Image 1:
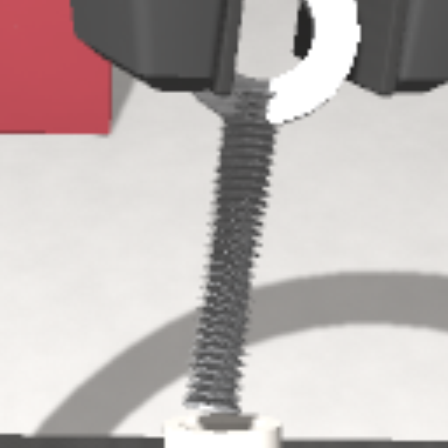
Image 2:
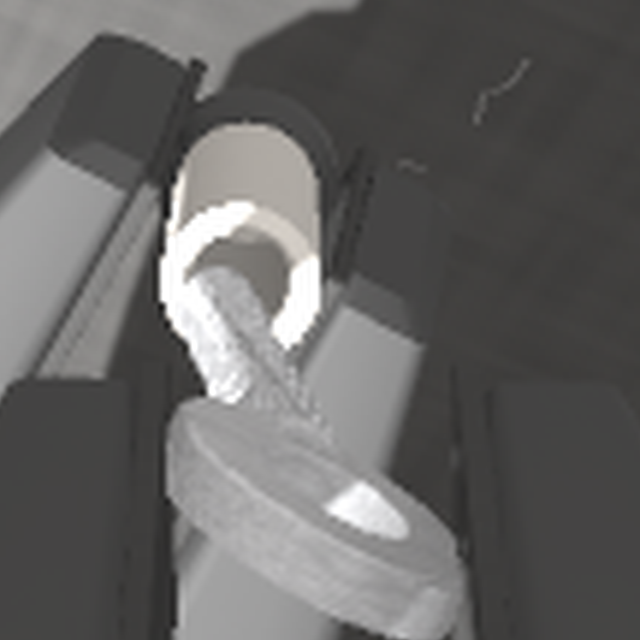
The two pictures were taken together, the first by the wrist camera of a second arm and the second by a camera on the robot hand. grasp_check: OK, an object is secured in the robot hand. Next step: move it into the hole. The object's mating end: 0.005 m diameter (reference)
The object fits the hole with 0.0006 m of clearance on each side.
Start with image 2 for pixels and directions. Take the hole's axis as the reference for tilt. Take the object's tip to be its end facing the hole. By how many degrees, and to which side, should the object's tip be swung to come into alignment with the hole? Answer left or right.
10 degrees, right
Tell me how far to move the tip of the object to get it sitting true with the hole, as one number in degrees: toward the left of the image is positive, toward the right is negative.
-10°
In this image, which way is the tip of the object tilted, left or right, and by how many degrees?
Left, 10 degrees
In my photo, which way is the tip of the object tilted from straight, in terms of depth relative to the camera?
Away from the camera
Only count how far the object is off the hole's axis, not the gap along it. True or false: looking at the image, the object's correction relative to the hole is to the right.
True
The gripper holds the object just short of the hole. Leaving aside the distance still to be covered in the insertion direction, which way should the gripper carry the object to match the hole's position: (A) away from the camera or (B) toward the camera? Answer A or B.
B
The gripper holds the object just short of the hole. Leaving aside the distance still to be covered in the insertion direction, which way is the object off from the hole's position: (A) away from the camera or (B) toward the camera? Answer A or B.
A
